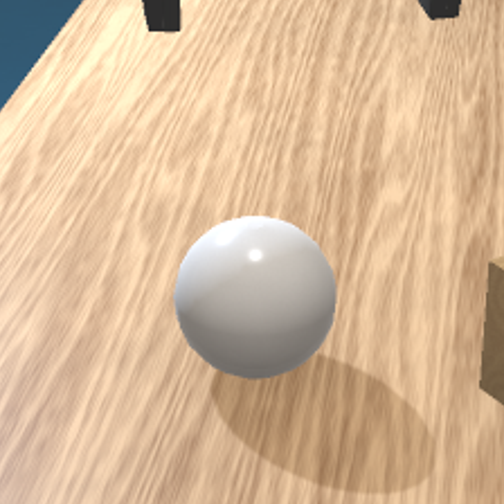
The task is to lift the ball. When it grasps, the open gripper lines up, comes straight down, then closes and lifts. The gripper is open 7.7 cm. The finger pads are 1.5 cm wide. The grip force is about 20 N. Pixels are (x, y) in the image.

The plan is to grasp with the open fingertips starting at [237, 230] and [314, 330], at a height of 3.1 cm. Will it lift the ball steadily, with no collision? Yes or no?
Yes
